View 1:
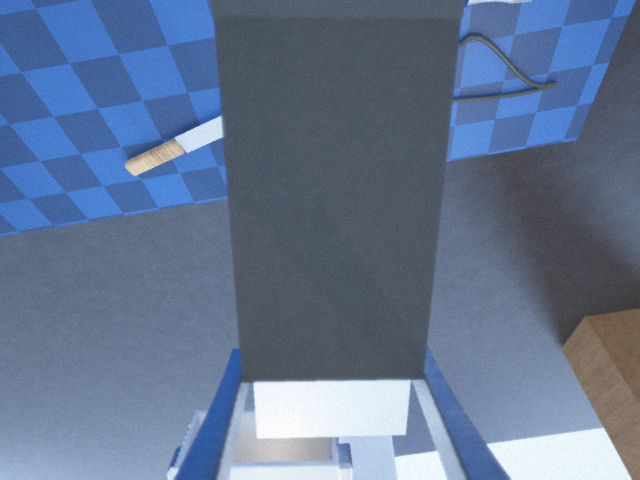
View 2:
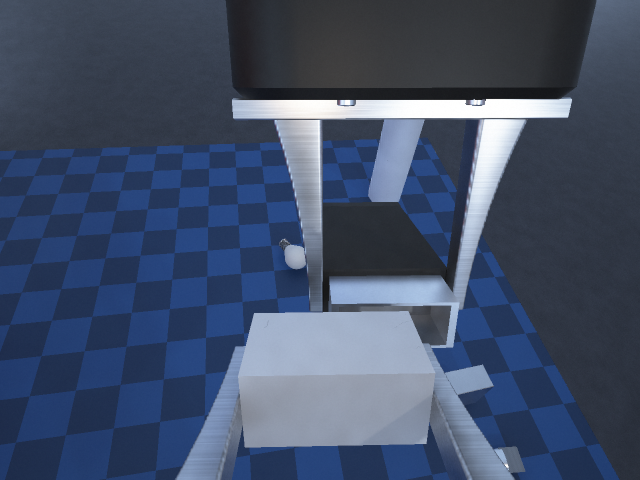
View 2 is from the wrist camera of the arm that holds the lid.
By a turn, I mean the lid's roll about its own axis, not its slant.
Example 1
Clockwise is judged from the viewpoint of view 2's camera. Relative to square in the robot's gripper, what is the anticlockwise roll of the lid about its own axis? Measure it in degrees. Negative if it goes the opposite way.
0
